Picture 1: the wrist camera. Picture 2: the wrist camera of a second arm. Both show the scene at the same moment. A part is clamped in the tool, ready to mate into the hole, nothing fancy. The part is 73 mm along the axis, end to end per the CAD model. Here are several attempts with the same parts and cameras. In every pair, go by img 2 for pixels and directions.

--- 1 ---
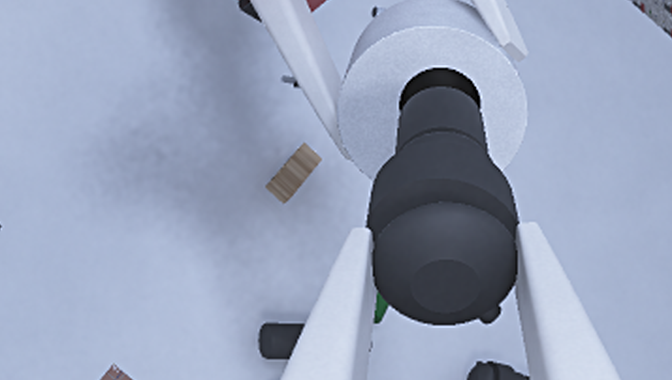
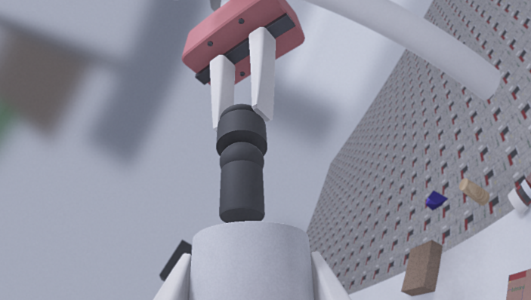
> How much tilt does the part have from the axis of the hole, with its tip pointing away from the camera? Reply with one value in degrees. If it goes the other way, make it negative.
0.0
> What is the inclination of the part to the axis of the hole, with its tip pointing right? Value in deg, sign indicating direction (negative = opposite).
0.0
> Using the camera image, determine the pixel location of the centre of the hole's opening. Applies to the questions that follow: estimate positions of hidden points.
[242, 242]
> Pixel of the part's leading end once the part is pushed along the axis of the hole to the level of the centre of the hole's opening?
[242, 242]
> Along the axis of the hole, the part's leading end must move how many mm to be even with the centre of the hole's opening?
13.3 mm

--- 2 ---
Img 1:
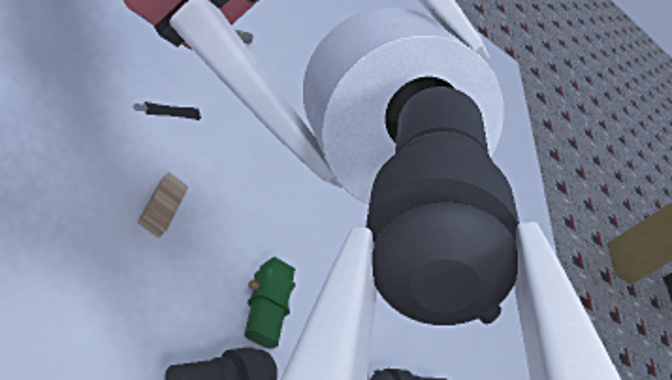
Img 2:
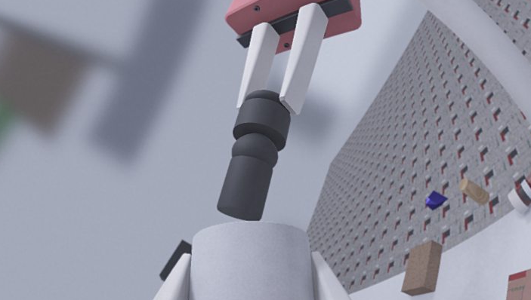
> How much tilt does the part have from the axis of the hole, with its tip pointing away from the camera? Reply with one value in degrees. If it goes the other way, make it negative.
12.1
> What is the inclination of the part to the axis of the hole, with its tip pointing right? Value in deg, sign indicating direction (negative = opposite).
-14.8
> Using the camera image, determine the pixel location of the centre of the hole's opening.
[242, 242]
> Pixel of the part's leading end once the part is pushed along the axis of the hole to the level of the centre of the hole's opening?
[238, 240]
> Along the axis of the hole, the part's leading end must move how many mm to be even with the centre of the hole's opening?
13.9 mm

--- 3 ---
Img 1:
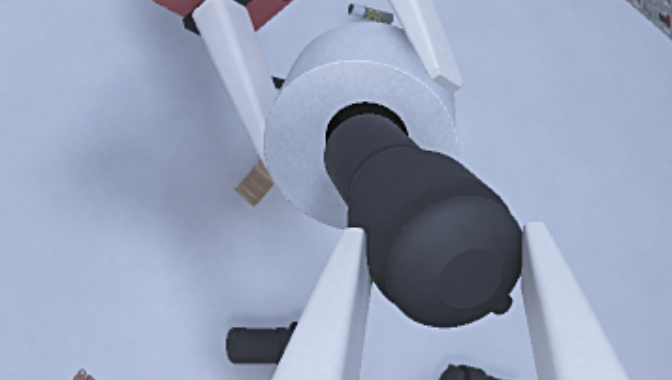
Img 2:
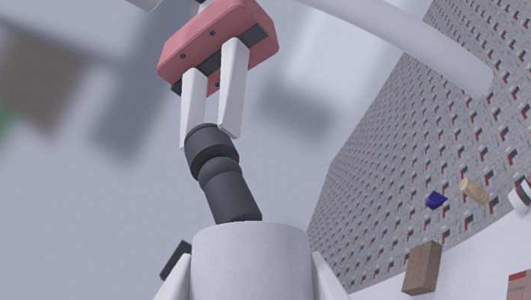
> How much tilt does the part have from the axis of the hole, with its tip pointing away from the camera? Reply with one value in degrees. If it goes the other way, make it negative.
-7.7
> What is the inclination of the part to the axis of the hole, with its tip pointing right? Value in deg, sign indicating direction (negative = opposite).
20.6
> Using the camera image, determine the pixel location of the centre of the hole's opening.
[242, 242]
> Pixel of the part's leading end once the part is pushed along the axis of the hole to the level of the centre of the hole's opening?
[241, 242]
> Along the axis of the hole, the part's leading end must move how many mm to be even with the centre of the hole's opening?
8.2 mm
